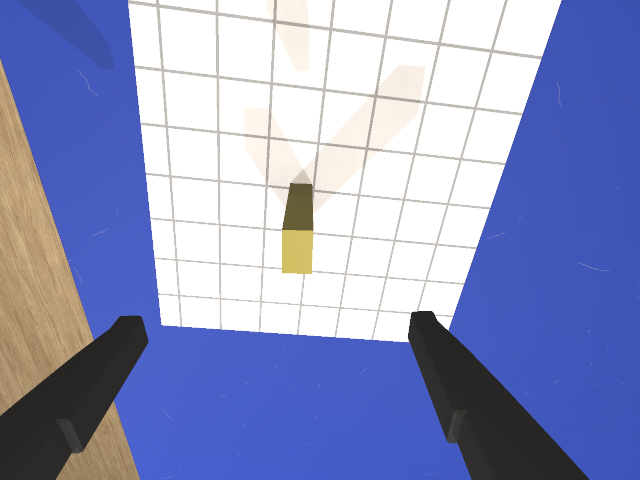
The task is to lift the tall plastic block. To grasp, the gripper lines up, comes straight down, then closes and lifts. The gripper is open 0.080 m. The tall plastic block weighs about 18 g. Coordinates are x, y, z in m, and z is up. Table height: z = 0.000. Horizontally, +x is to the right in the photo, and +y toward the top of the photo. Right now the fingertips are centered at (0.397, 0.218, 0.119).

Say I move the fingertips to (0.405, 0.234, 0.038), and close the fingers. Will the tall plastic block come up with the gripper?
No.

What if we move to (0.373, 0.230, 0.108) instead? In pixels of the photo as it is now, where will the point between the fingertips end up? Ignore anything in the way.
(203, 274)

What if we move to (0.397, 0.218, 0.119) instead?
(277, 326)

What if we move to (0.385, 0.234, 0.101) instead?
(242, 250)
